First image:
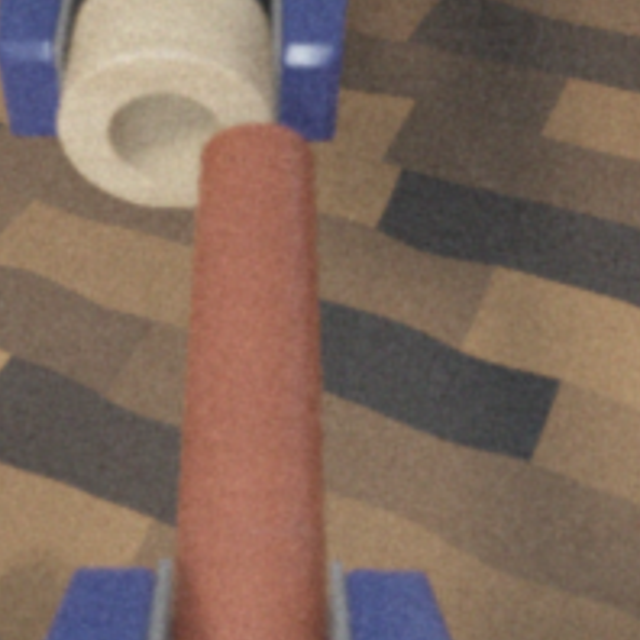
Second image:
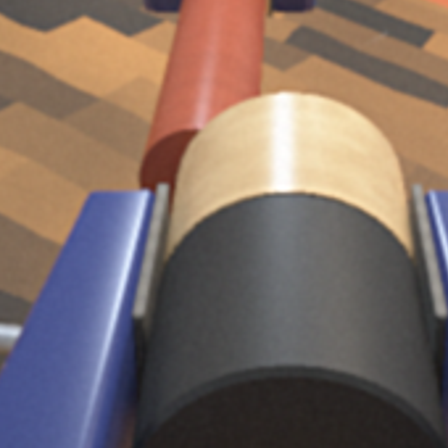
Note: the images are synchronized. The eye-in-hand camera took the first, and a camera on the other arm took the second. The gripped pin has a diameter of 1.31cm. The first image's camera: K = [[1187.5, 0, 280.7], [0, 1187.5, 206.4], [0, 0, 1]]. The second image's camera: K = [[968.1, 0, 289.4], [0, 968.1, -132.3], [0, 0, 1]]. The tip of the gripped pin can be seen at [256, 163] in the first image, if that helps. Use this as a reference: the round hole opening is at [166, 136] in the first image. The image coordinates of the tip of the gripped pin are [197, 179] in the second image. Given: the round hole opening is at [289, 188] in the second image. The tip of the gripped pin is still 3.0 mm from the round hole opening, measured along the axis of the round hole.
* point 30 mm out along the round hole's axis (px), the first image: [146, 350]
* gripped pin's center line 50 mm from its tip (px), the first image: [250, 593]
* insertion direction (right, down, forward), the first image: [0.00, -0.73, 0.69]
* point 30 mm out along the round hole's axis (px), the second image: [289, 49]
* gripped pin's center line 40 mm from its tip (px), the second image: [221, 23]
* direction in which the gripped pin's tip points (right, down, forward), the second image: [0.00, 0.28, -0.96]
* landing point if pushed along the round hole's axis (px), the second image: [194, 197]
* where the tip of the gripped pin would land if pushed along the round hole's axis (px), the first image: [257, 145]
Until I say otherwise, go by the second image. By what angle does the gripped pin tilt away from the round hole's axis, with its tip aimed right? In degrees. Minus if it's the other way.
0
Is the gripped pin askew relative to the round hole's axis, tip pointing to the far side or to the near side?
near side
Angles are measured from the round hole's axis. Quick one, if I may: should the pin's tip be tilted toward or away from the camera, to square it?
Away
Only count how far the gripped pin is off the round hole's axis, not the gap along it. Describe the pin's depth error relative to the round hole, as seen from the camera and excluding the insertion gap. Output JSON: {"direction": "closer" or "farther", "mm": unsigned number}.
{"direction": "farther", "mm": 1.9}
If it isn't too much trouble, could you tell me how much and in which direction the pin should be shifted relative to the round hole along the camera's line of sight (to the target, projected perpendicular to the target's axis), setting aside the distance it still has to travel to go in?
1.9 mm toward the camera
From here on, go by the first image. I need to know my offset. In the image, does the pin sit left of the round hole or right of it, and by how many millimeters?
Right of it, 10.4 mm
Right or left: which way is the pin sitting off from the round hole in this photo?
right
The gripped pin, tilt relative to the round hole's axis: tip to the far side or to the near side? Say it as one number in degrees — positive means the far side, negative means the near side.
-3
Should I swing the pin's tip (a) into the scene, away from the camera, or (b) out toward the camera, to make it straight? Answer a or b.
a
